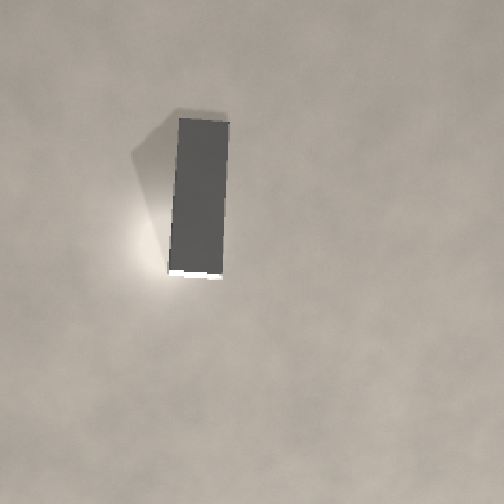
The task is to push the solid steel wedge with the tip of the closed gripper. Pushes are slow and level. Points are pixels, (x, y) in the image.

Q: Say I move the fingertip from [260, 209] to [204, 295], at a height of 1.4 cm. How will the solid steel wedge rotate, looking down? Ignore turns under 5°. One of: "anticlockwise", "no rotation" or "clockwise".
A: clockwise
